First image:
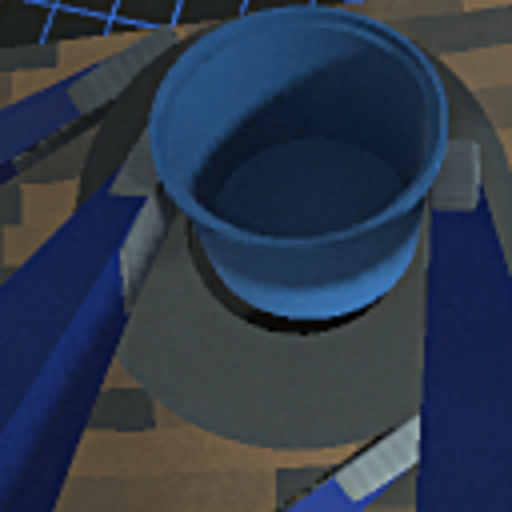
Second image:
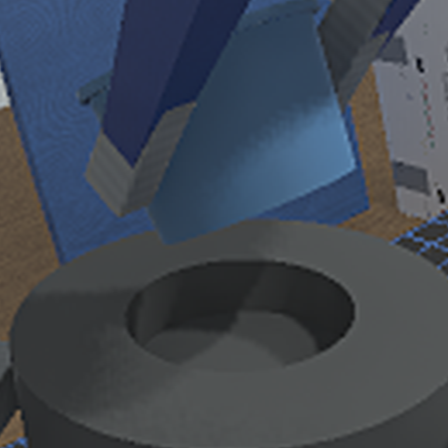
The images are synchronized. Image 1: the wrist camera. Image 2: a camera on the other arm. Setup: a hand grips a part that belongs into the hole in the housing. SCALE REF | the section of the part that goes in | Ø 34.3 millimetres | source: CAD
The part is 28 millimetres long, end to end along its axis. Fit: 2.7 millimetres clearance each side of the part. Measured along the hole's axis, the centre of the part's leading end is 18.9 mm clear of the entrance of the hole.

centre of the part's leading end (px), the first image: (311, 223)
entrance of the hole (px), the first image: (297, 222)
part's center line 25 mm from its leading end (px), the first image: (299, 130)
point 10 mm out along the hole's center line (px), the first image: (292, 217)
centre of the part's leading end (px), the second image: (259, 204)
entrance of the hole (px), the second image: (239, 310)
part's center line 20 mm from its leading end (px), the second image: (214, 91)
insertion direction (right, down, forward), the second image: [0.00, 0.92, 0.39]
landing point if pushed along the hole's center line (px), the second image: (262, 305)
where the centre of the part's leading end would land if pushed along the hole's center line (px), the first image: (319, 232)
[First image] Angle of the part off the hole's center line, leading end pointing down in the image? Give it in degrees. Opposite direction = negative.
27
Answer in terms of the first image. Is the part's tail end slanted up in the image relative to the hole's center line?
yes
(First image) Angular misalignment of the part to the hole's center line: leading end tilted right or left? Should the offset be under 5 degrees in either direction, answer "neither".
neither
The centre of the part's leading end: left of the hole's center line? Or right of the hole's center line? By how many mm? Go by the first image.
right, 3.9 mm
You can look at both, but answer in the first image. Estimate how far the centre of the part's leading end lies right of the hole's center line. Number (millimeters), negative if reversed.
3.9
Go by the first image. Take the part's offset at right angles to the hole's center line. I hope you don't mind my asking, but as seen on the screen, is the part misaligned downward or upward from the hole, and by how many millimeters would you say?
Downward, 1.8 mm
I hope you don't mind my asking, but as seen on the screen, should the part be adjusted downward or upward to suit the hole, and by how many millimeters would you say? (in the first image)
Upward, 1.8 mm
